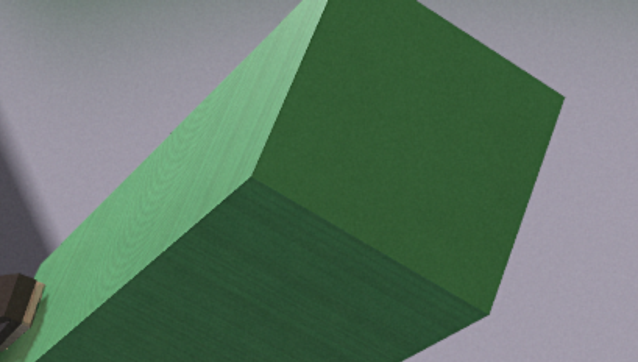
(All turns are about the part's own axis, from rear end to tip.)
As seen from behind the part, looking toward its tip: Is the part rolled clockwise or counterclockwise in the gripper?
Counterclockwise

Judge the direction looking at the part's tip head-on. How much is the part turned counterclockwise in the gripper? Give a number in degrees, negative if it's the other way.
-6
